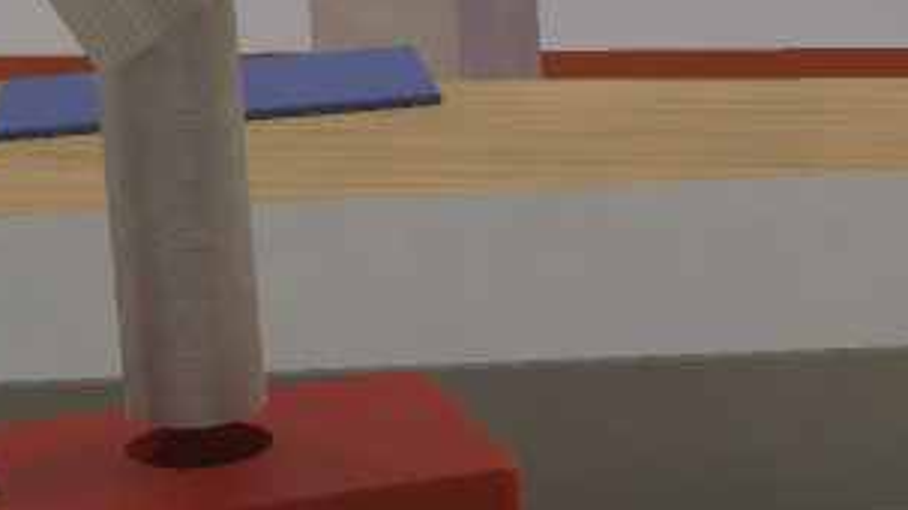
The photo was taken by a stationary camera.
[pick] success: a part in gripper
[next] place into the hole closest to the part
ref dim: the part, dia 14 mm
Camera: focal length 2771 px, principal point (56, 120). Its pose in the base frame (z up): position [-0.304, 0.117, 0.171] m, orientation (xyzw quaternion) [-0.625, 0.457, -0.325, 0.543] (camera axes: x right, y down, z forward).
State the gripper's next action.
It's lined up and straight, so slide it straight in.

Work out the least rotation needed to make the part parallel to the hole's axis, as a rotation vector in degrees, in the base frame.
[0, 0, 0]

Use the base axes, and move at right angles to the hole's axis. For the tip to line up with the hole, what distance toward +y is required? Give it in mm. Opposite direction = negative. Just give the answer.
0.0

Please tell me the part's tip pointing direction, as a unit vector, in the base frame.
[0.00, 0.00, -1.00]

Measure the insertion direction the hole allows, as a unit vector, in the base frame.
[0.00, 0.00, -1.00]
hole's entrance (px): (199, 444)
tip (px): (196, 406)
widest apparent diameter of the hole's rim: 147 px
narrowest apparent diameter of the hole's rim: 47 px
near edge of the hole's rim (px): (201, 468)
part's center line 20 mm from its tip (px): (179, 211)
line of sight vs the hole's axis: 72°
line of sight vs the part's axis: 72°
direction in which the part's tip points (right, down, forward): [0.09, 0.98, 0.20]
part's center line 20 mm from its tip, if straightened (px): (179, 211)
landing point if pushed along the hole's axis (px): (199, 444)
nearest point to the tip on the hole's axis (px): (196, 406)
